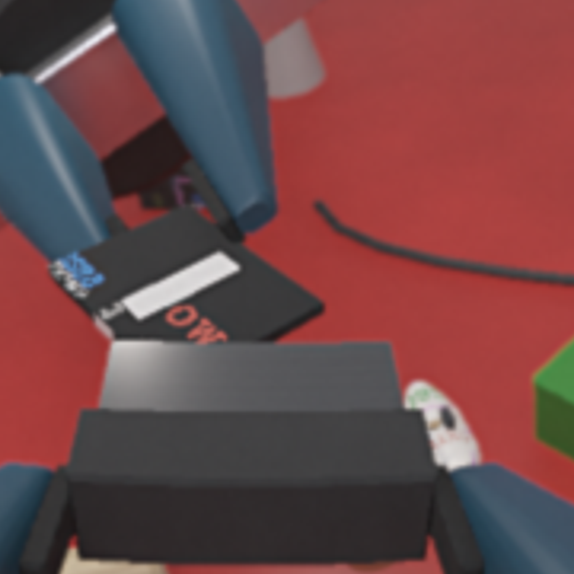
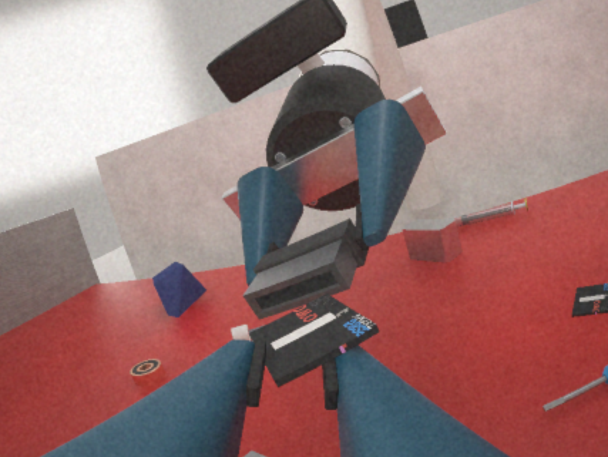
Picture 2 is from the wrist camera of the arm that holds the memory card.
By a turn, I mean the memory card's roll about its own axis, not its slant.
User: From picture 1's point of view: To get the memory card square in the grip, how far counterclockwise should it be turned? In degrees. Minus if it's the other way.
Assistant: +26
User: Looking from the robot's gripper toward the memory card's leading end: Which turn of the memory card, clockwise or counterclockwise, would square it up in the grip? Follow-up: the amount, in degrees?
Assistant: clockwise, 26°
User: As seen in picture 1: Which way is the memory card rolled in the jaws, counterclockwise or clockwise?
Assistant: clockwise
